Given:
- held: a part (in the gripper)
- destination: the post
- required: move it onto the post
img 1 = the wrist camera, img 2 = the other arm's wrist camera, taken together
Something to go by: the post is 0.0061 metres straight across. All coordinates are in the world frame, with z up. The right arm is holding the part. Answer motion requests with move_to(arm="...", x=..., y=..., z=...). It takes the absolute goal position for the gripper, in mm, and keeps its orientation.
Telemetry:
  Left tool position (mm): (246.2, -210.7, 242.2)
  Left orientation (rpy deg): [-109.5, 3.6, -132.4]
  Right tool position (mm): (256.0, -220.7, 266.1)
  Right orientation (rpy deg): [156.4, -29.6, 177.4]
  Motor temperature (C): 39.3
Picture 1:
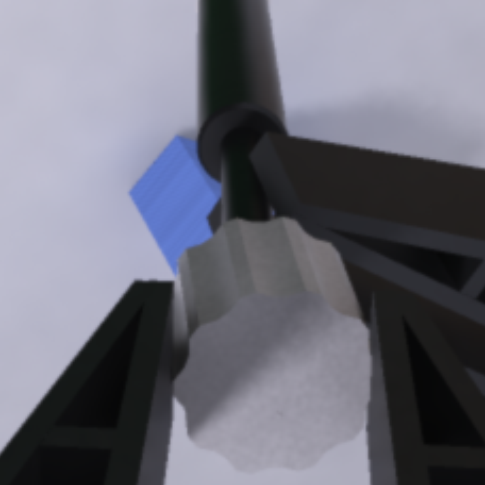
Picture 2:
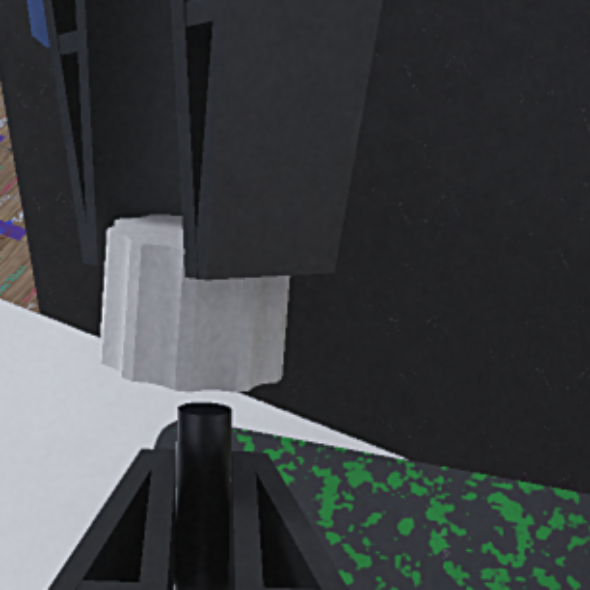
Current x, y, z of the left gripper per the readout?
(246.2, -210.7, 242.2)
